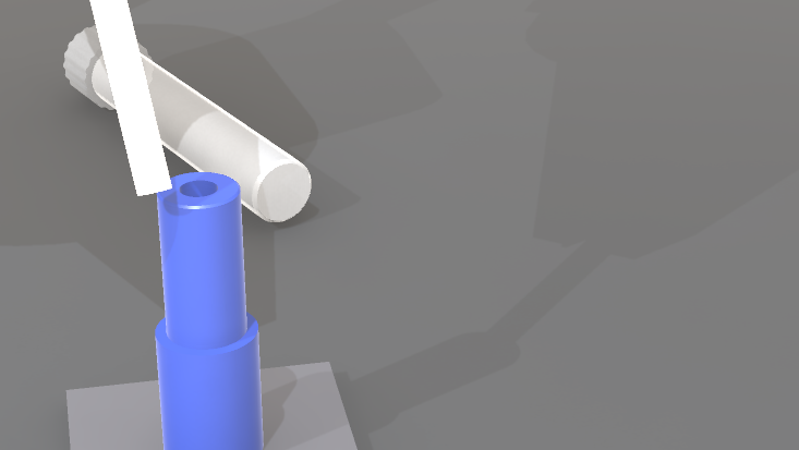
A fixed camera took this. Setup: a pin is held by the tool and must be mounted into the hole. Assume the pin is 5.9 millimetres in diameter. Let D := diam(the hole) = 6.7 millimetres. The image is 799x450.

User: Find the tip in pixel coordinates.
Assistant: (154, 191)
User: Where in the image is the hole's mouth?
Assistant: (198, 188)
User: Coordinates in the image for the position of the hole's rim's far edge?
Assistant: (197, 180)
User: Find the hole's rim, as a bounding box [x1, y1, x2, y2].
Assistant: [179, 180, 218, 197]
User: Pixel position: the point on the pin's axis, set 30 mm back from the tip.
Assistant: (112, 15)
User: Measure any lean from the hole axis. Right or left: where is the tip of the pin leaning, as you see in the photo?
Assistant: right
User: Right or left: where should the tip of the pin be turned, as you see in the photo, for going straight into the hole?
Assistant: left
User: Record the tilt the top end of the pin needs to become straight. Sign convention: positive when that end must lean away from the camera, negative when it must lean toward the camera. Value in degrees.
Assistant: -23°
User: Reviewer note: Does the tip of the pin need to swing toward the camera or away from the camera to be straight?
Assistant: The tip needs to swing 23° away from the camera.
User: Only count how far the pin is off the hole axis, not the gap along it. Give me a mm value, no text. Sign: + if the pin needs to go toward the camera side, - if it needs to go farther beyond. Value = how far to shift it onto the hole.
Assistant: -7.6
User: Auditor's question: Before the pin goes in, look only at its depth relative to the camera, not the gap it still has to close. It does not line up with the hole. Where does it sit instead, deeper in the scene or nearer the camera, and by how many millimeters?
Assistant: Nearer the camera, 7.6 mm
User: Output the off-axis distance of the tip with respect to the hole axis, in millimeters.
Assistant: 10.5 mm
